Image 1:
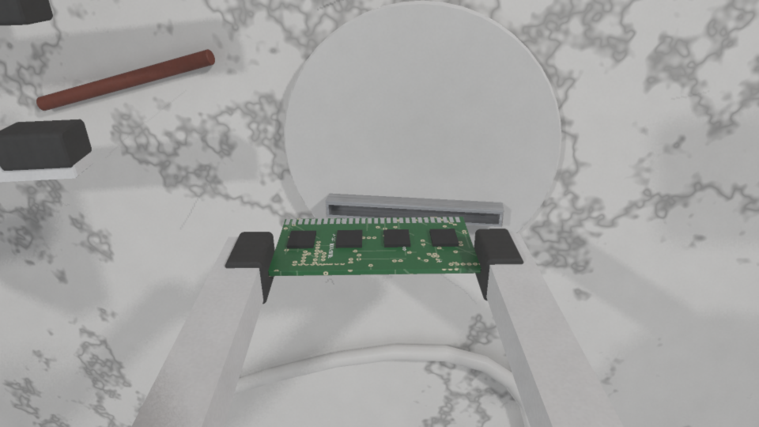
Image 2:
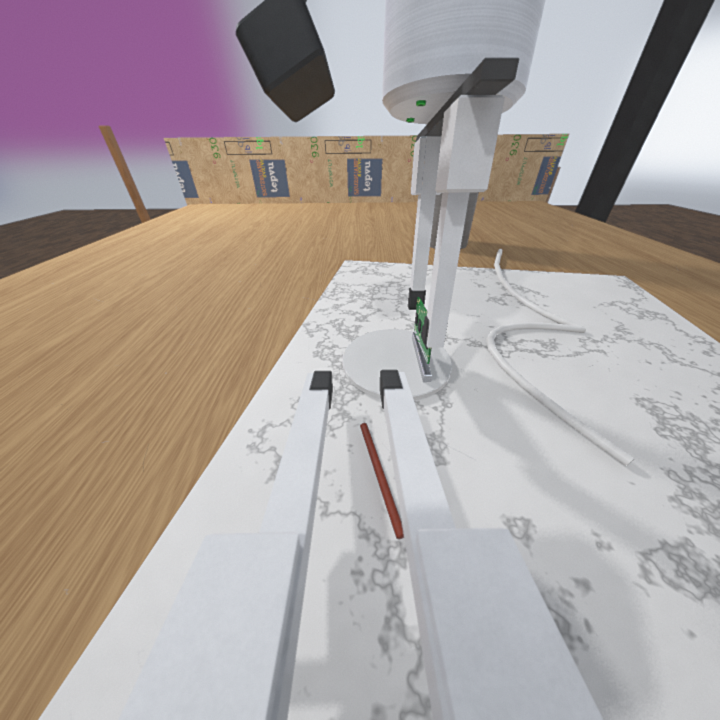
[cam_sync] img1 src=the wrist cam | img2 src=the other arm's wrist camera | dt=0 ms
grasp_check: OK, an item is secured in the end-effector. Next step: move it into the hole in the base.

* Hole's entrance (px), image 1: (412, 214)
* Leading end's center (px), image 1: (374, 219)
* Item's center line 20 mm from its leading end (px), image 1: (374, 251)
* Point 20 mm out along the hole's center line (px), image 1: (407, 242)
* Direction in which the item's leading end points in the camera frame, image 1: [-0.02, -0.45, 0.89]
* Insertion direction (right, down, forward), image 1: [0.13, -0.43, 0.89]
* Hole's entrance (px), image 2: (421, 351)
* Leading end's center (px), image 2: (420, 345)
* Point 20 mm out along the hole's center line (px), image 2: (424, 331)
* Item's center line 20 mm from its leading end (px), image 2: (423, 322)
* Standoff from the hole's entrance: 14.0 mm
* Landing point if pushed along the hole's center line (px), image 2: (418, 359)
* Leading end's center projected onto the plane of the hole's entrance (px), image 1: (380, 201)
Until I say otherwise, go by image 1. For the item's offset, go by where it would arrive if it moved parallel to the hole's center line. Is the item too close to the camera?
Yes.
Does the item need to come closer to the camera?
No.
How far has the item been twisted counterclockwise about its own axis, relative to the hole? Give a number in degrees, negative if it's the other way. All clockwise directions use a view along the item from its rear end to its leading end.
0
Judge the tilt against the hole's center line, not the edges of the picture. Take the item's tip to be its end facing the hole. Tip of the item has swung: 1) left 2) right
1
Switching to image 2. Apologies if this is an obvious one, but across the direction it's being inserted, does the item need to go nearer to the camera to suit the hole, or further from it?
further
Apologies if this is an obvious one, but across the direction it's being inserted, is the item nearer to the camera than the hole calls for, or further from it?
nearer
